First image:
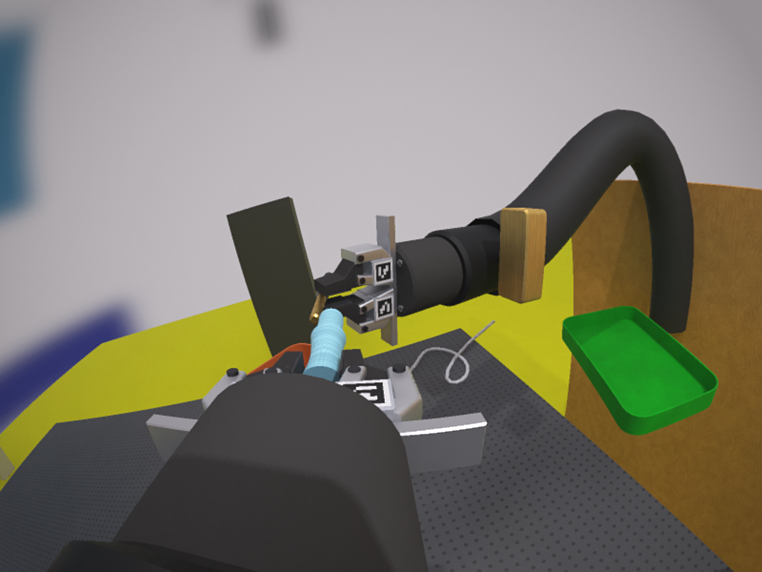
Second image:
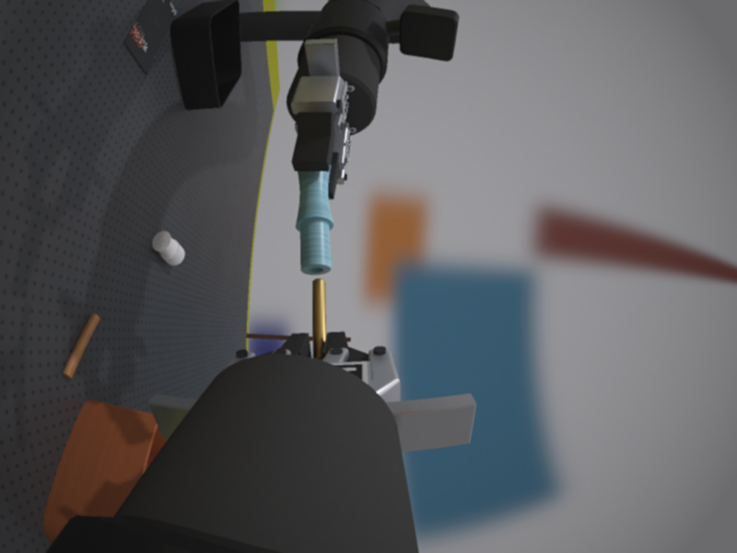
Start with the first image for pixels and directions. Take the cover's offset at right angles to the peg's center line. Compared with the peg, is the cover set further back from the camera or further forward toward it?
Further forward

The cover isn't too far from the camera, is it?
No, it isn't.

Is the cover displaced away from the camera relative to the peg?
No

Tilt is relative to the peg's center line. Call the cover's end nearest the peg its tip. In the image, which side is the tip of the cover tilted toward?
Left

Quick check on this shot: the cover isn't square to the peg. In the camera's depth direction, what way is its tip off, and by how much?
Toward the camera, 2°

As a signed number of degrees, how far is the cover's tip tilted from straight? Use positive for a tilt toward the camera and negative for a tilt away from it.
+2°

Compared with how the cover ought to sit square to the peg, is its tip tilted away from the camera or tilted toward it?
Toward it

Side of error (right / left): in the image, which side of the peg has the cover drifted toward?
Right
